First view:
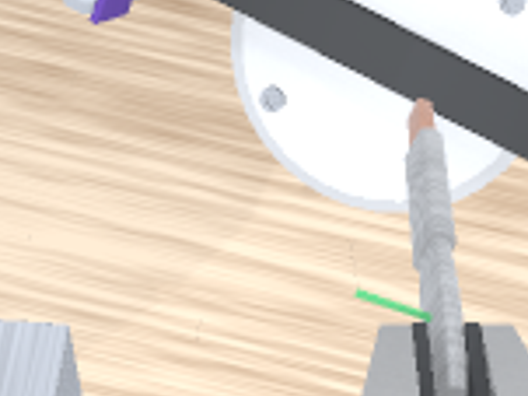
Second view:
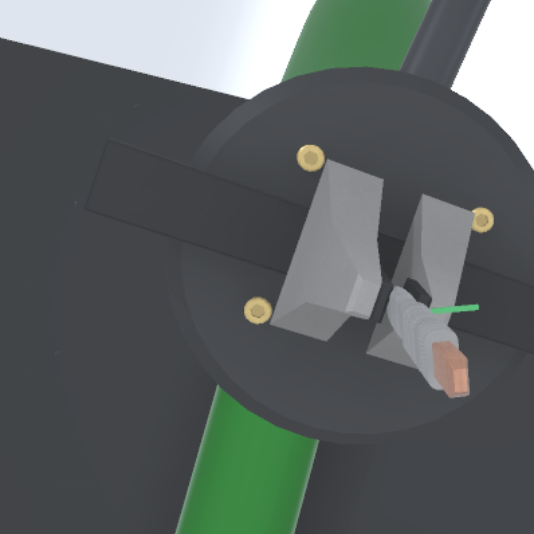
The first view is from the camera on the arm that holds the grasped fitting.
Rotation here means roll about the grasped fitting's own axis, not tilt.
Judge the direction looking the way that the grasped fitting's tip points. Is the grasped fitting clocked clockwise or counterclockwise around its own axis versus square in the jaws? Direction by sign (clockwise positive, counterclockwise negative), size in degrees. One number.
23

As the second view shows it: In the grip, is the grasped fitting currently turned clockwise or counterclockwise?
Counterclockwise
